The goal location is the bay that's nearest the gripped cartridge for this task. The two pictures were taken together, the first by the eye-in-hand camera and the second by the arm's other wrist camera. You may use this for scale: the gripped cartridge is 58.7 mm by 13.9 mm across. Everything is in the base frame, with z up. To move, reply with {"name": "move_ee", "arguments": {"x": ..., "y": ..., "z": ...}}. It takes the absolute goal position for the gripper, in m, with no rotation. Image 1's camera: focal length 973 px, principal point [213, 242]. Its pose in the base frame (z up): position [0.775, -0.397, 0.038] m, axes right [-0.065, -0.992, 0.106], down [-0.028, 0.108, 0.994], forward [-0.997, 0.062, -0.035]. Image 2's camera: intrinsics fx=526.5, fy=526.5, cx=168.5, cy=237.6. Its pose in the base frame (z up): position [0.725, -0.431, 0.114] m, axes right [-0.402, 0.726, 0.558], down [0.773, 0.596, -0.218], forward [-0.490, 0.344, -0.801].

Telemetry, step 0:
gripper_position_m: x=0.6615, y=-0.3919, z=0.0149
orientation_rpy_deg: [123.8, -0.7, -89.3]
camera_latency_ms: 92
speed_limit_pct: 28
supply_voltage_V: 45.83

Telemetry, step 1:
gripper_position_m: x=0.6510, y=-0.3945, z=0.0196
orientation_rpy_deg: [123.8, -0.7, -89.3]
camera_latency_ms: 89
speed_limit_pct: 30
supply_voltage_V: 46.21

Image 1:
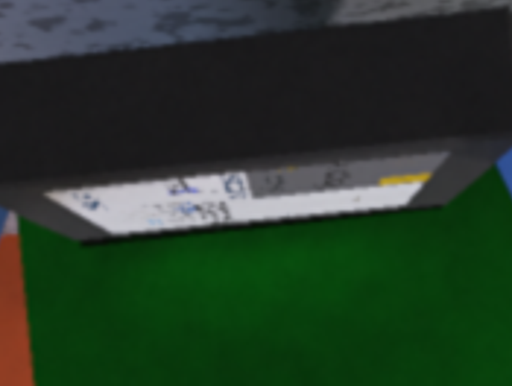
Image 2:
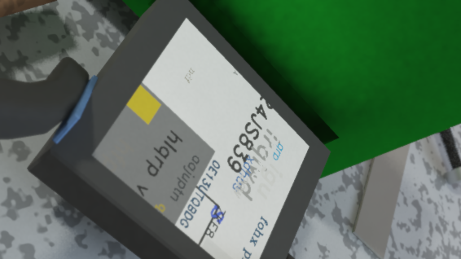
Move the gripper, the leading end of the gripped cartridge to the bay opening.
{"name": "move_ee", "arguments": {"x": 0.6466, "y": -0.3946, "z": 0.0198}}
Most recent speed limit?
30%
